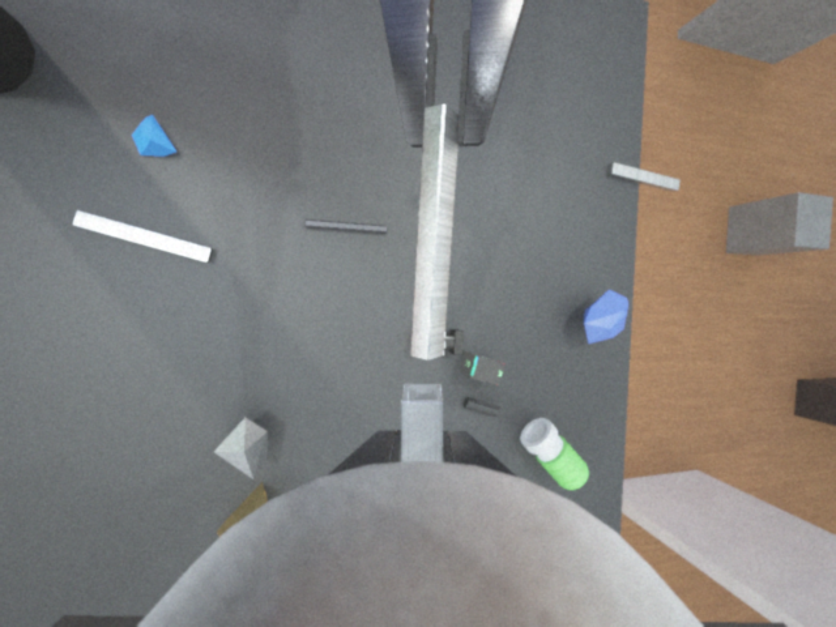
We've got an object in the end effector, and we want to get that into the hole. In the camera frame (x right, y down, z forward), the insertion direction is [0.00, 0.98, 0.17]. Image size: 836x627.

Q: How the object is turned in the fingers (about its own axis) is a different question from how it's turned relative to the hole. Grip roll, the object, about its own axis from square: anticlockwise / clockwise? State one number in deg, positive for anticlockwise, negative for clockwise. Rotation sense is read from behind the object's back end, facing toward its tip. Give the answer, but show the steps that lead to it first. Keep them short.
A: Across its tip, its midline runs from (418, 353) to (436, 357)
Square in the fingers, that would run from (416, 353) to (438, 356)
So it's rolled about 20° clockwise
Answer: -20
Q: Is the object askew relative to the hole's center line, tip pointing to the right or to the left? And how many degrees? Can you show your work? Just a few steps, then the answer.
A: Tip at (427, 355)
50 mm back along its center line: (435, 221)
If it were straight, that would be at (428, 220)
The difference has a component of 7.6 px to the right
At about 2.77 px/mm, that's 7.6 / 2.77 = 2.7 mm
Its back end leans asin(2.7 / 50) = 3° that way, so its tip points to the left
Answer: Left, 3 degrees
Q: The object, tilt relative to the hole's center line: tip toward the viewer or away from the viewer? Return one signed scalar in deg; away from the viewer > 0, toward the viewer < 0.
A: -3
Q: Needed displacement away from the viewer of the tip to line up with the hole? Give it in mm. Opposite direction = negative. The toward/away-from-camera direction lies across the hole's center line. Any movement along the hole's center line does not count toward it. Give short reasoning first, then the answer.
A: Tip at (427, 355), hole at (422, 392)
Gap along the axis ≈ 9.1 mm
Pushed straight in, it lands at (427, 377)
Its miss has a component of 14.2 px away from the viewer
Scale that way ≈ 1.01 px/mm
Offset = 14.2 / 1.01 = 14.1 mm
Answer: -14.1
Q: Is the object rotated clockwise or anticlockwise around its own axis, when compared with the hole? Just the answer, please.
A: Clockwise
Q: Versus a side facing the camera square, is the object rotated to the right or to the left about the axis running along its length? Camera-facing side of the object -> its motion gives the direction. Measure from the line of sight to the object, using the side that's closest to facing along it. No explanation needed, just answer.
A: Left
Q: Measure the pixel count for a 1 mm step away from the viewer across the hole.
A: 1.1
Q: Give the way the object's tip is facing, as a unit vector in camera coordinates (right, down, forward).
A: [-0.06, 0.99, 0.13]
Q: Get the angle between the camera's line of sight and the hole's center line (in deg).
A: 68 degrees
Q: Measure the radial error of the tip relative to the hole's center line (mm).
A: 14.2 mm
